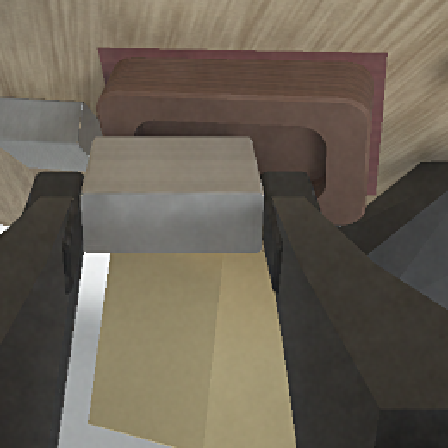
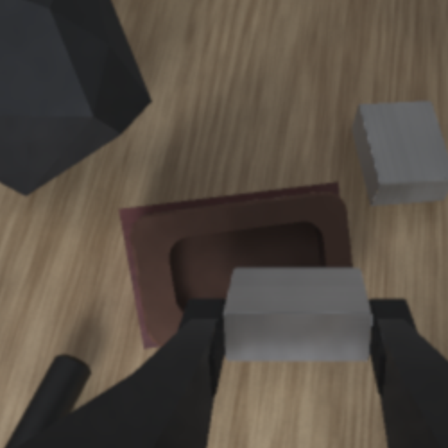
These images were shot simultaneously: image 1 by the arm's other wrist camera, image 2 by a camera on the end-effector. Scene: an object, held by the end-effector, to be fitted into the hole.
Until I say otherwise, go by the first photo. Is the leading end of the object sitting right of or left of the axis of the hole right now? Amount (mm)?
Left, 9.5 mm
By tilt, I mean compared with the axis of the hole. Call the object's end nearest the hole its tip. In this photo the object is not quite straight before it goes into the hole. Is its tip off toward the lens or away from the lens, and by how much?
Away from the lens, 19°
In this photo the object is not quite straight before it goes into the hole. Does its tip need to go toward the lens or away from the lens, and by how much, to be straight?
Toward the lens, 19°
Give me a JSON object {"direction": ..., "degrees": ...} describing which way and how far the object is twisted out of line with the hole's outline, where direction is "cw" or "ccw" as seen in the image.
{"direction": "cw", "degrees": 5}
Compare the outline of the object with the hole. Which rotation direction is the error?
Clockwise
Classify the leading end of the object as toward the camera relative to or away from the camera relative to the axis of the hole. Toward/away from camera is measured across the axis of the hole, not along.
Toward
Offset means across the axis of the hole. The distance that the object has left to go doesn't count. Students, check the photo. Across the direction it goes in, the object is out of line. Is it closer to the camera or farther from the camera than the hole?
Closer
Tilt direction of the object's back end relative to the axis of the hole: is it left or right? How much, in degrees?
Right, 9 degrees
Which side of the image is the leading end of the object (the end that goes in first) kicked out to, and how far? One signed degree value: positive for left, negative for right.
9°
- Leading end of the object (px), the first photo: (172, 164)
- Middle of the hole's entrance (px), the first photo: (229, 162)
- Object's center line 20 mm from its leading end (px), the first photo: (172, 220)
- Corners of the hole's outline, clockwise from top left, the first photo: (130, 119), (326, 127), (325, 204), (144, 192)
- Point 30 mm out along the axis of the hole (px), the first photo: (196, 287)
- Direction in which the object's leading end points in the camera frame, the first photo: [0.00, -0.47, 0.88]
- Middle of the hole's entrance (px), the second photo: (250, 269)
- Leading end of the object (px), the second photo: (297, 290)
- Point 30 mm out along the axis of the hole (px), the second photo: (276, 286)
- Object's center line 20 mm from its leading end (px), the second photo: (297, 334)
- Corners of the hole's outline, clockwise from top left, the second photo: (165, 239), (321, 218), (329, 296), (179, 320)
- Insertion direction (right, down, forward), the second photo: [-0.22, -0.19, 0.96]
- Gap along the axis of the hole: 7.2 mm
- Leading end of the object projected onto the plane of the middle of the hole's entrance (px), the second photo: (290, 285)
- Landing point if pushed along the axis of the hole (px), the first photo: (181, 138)
